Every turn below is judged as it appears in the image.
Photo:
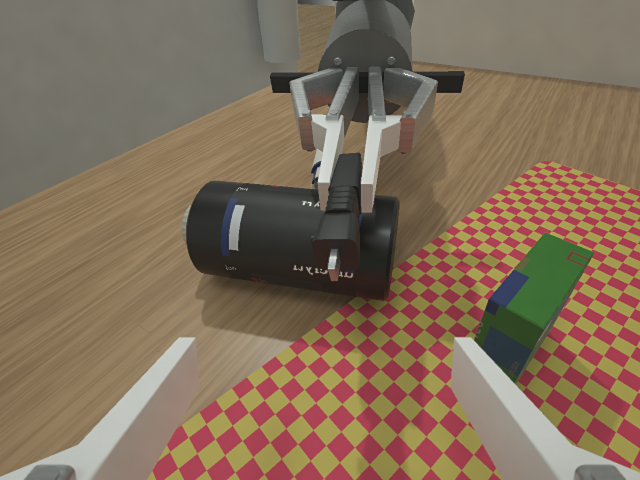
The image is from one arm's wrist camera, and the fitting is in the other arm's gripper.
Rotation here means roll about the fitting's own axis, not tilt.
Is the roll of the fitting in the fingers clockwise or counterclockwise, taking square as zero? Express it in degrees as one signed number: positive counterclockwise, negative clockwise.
+7
